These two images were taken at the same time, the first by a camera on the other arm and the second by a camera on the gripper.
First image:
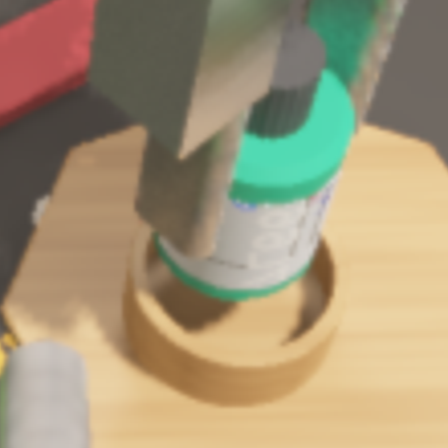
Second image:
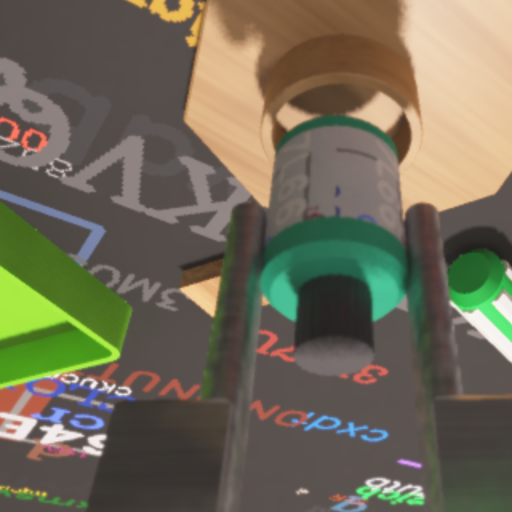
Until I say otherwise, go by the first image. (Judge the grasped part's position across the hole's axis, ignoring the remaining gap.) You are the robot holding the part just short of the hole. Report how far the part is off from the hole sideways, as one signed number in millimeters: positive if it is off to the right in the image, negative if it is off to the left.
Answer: -3 mm
